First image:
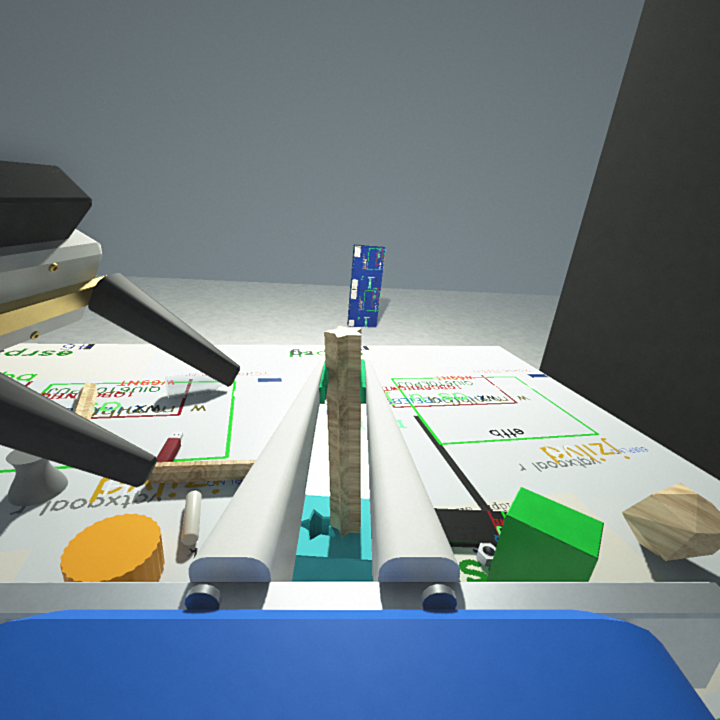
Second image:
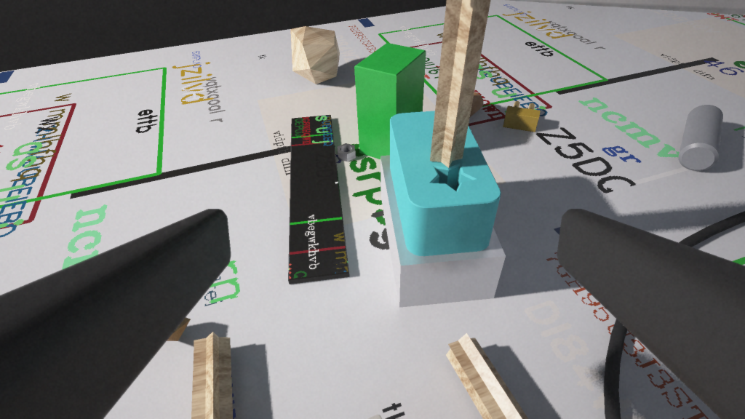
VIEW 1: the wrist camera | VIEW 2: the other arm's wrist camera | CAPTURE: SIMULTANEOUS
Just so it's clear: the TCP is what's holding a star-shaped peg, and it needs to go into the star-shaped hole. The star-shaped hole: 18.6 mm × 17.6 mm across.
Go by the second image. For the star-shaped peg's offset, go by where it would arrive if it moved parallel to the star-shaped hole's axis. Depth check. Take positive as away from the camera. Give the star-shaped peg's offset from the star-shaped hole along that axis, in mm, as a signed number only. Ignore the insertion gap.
+13.6

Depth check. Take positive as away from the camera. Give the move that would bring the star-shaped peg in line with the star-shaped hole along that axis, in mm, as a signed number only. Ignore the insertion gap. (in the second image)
-13.6

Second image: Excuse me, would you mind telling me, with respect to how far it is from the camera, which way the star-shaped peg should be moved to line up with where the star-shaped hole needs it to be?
Nearer the camera

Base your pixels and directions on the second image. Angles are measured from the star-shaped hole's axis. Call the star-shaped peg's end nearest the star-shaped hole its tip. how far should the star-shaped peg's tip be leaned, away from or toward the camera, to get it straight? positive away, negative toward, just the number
-5°

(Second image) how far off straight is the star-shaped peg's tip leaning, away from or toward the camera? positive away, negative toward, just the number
+5°

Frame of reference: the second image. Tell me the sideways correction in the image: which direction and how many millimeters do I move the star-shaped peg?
Right, 4.0 mm

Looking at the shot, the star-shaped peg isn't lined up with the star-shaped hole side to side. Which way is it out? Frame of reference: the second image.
Left

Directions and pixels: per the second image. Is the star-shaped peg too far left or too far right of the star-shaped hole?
left
